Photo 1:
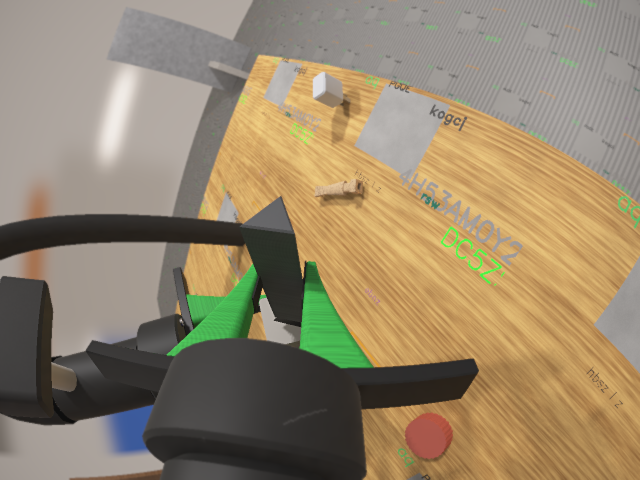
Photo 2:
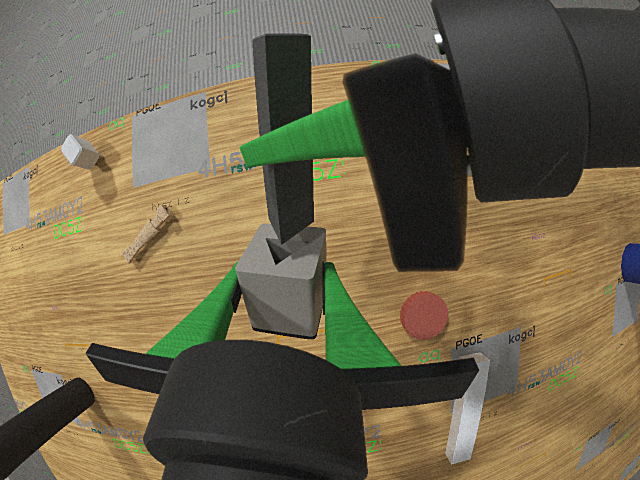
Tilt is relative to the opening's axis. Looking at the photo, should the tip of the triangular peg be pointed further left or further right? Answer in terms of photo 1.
It should be pointed further left.
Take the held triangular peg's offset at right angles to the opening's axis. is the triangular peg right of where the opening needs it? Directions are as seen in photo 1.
yes
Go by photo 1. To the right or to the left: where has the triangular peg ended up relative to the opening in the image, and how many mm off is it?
To the right, 1.8 mm
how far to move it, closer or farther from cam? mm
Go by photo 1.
farther, 2.3 mm
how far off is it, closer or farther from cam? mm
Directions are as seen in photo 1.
closer, 2.3 mm
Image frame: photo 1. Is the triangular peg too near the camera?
Yes
